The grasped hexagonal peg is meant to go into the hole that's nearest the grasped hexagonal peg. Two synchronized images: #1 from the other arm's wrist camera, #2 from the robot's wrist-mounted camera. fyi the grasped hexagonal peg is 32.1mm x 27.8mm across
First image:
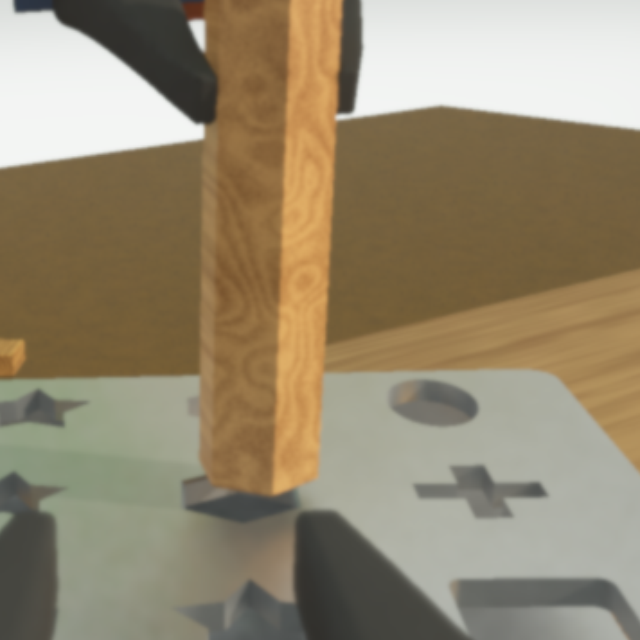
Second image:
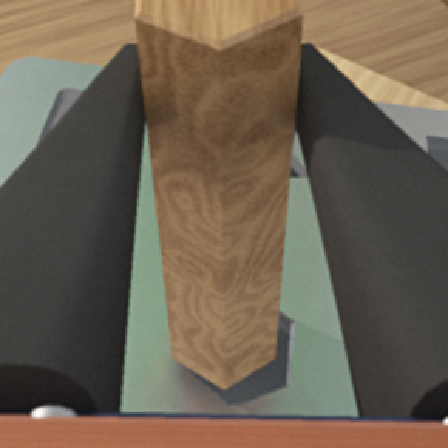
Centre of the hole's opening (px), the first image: [239, 493]
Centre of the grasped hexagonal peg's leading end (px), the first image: [257, 471]
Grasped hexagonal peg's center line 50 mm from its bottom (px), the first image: [262, 287]
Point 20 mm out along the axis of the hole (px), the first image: [239, 423]
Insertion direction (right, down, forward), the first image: [0.05, 0.94, 0.35]
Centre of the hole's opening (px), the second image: [238, 342]
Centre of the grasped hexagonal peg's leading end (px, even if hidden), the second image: [222, 330]
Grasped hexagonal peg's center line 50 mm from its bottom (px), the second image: [220, 230]
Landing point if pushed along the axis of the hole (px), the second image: [221, 340]
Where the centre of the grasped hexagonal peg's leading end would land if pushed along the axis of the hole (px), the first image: [257, 492]
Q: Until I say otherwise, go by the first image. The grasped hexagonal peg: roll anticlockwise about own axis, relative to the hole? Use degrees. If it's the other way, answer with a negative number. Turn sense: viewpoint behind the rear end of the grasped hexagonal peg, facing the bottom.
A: +10
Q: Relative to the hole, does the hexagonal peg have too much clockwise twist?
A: No.
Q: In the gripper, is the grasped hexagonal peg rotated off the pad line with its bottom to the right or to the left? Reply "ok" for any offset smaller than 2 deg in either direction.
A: ok
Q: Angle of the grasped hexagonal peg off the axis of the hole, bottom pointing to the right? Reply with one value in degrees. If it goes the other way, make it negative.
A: -1
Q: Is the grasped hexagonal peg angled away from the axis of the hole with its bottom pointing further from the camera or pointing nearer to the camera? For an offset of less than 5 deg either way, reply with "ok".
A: ok
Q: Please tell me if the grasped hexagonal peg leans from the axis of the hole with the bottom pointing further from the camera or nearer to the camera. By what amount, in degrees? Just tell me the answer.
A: Further, 1 deg
